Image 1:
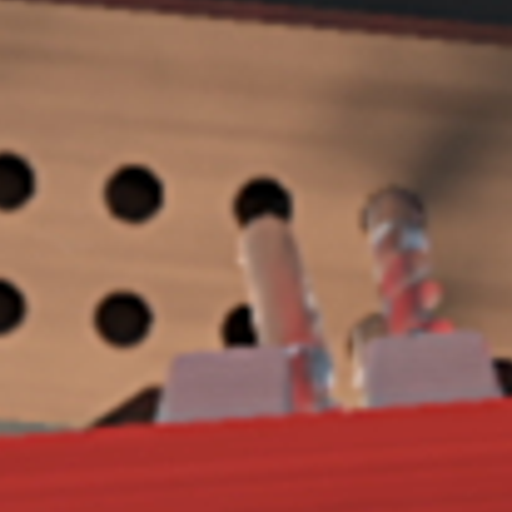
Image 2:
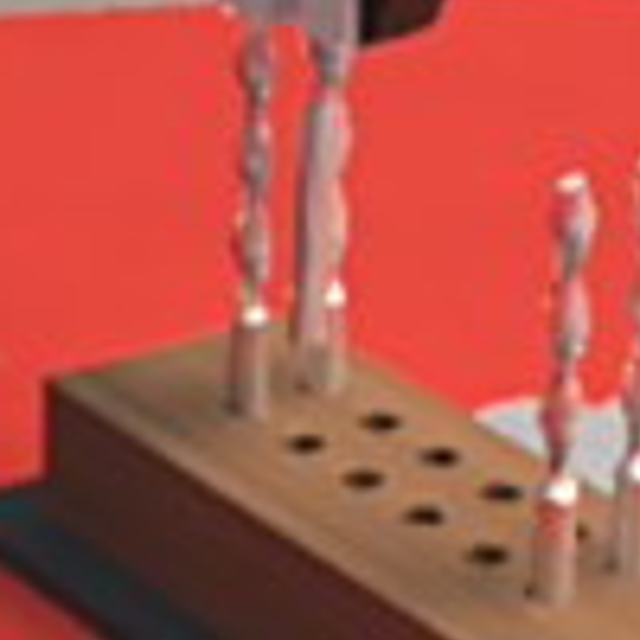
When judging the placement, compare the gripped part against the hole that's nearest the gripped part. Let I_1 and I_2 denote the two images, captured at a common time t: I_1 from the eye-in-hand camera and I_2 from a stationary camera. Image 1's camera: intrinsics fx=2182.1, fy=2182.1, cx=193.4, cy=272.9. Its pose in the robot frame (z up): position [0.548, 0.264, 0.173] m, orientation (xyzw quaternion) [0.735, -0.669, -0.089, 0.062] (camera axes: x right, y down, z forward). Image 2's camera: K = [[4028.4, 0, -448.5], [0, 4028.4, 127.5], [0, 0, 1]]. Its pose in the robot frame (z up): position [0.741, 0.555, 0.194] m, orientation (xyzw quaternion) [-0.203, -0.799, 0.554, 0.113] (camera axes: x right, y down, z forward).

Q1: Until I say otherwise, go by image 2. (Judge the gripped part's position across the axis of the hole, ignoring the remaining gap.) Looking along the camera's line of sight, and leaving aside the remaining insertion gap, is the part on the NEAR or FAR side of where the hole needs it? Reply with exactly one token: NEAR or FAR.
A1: FAR
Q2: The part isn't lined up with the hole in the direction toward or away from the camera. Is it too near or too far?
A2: Too far
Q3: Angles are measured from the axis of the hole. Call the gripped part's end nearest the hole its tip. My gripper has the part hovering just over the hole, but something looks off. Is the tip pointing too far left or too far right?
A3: Too far left.
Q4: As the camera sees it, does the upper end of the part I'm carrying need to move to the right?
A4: No
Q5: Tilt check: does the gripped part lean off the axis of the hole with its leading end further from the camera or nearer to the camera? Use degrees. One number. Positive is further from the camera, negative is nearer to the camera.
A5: -9
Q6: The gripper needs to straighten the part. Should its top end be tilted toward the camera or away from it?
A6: toward
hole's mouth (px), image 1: (263, 206)
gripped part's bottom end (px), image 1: (266, 242)
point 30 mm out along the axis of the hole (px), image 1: (254, 299)
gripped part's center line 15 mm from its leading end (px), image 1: (287, 321)
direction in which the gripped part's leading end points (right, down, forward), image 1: [-0.05, -0.33, 0.94]
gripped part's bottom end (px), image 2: (306, 344)
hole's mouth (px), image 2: (302, 442)
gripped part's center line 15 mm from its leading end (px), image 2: (314, 195)
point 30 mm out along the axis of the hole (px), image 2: (309, 159)
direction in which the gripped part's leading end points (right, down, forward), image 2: [-0.01, 0.98, 0.22]
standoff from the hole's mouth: 10 mm
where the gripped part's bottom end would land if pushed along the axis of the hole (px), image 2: (303, 439)
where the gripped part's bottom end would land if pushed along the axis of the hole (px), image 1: (268, 213)
